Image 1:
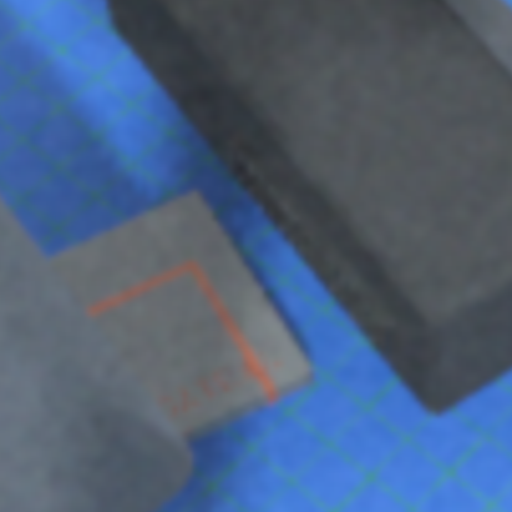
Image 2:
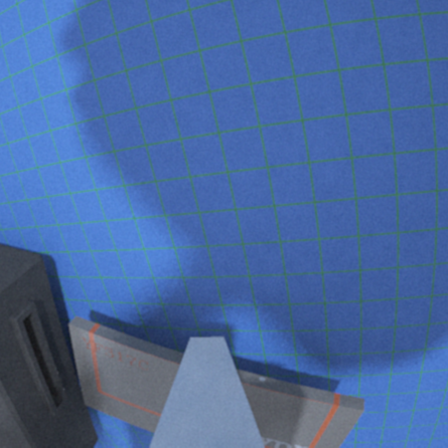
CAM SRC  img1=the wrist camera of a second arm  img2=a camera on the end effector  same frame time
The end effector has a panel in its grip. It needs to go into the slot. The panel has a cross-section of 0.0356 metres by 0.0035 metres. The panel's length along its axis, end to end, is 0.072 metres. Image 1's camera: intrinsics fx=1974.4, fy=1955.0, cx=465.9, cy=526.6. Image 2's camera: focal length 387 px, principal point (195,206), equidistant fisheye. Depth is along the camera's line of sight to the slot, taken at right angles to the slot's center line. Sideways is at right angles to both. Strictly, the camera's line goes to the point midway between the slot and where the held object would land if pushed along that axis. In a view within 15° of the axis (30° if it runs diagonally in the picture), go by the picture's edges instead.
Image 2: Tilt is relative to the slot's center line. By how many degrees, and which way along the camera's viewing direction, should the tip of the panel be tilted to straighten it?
5° away from the camera
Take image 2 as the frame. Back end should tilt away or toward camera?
toward
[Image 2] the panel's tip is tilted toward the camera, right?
yes
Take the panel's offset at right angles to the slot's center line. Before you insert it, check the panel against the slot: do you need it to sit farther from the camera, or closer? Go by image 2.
Closer
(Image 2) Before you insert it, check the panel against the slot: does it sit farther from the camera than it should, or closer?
Farther
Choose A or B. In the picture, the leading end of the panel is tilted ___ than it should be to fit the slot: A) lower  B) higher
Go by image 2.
B
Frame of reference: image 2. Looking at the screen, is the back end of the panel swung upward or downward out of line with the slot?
downward
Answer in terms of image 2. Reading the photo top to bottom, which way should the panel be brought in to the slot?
Toward the bottom
